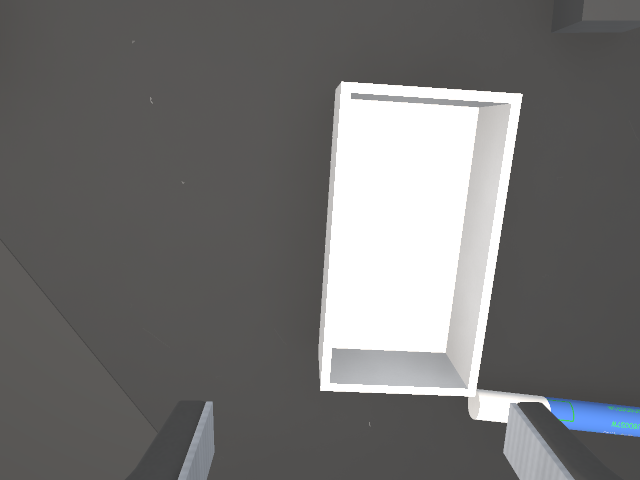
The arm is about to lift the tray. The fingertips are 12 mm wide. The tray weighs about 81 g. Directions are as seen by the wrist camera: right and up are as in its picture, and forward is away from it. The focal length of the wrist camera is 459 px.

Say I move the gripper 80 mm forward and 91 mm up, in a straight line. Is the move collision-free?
Yes.

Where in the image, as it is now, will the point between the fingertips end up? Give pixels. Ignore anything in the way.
(342, 106)

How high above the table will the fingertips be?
49 mm

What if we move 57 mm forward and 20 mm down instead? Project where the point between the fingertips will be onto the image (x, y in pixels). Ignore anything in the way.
(346, 416)

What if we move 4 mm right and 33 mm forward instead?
(364, 379)

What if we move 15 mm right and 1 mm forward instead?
(431, 425)

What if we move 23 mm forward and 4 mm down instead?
(353, 407)

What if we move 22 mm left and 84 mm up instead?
(256, 30)

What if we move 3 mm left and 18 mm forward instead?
(341, 398)
